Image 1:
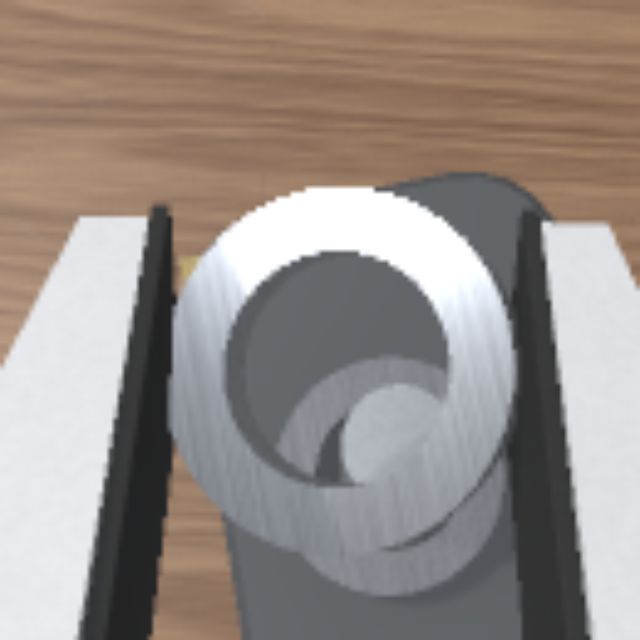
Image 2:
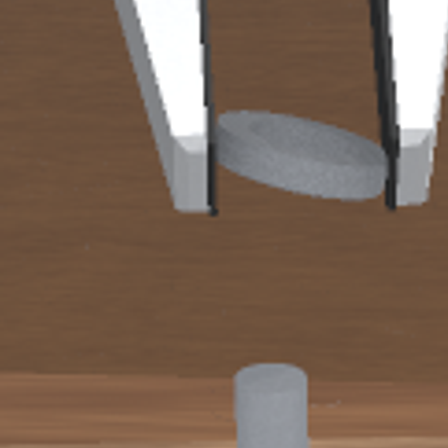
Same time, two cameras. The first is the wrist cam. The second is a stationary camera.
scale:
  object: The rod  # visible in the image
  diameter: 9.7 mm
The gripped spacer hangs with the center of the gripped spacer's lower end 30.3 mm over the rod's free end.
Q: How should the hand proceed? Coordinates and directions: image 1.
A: Swing the gripped spacer's back end 14 degrees right and 8 degrees up in the image, pivoting on its leading end. Move the gripped spacer 4.2 mm right and 1.9 mm down in the image. Then guide it straight on.
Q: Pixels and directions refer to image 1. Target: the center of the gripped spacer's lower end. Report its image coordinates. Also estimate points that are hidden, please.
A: (352,367)
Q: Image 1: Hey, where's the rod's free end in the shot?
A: (400,444)
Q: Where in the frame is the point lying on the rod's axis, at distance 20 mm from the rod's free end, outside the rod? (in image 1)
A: (410,415)
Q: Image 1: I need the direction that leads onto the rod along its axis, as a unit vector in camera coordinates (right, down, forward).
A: [-0.07, 0.34, 0.94]
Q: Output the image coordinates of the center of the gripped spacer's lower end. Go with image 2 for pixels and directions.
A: (296,172)
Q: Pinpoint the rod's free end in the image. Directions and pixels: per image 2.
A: (270,378)
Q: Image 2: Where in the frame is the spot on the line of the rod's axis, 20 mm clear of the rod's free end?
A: (266,240)
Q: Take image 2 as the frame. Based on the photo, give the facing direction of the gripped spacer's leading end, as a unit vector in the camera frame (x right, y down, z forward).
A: [-0.24, 0.90, 0.38]
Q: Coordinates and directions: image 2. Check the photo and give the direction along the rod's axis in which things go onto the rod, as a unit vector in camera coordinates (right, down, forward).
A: [-0.02, 0.84, 0.54]
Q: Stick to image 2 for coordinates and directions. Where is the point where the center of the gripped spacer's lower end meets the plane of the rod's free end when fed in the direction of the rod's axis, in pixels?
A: (302,383)
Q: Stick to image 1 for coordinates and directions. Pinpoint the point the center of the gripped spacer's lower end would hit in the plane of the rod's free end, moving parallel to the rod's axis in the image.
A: (349,420)
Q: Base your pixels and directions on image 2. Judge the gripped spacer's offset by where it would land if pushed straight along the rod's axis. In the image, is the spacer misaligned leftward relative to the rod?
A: No
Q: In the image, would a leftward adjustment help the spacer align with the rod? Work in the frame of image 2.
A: Yes
